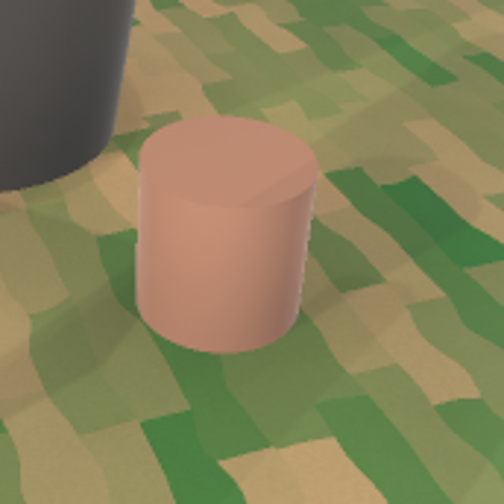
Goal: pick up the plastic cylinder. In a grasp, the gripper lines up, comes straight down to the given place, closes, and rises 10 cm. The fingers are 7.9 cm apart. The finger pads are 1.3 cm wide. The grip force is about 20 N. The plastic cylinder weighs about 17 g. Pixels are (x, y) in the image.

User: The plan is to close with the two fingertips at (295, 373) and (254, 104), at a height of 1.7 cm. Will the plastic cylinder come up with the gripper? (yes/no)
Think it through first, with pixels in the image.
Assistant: Way in: clear.
The fingers overlap it by 1.2 cm from their tips.
Width at the pads: 2.8 cm
Once gripped, the pads press on it about 10° from head-on.
Weight: about 17 g
Center of mass: (222, 231), 0.9 cm horizontally from the middle of where it's gripped
The pads can hold that.
Answer: yes
